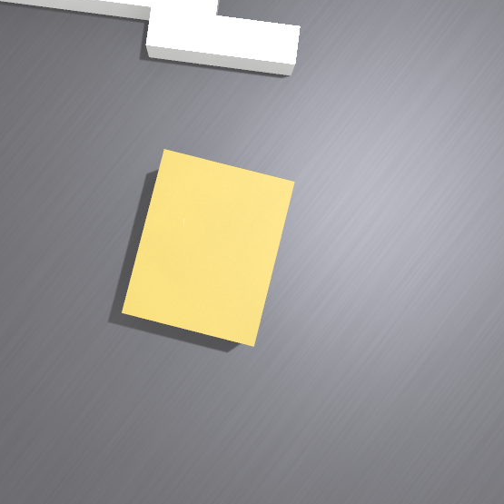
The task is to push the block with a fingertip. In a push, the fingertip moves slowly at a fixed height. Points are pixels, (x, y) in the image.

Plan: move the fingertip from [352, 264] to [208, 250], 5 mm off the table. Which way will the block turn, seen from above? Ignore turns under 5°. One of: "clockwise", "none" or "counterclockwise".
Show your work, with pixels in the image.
In the image, it goes mostly left.
The center of mass is at [208, 249].
The push's line passes through the center of mass.
Pushing left, through the center of mass, slides it with almost no turn.
Answer: none
